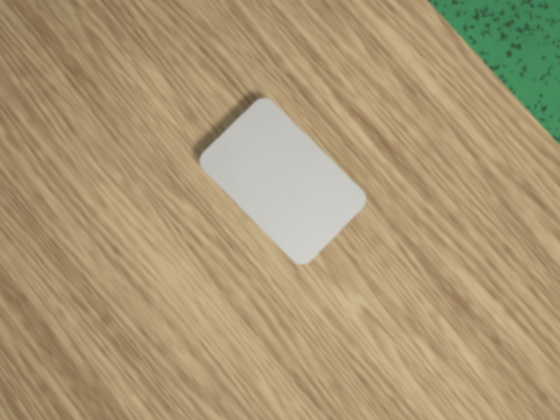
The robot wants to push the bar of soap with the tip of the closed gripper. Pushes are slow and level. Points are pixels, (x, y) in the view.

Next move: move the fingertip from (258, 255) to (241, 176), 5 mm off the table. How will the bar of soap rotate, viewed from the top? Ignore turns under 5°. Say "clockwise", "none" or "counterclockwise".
clockwise
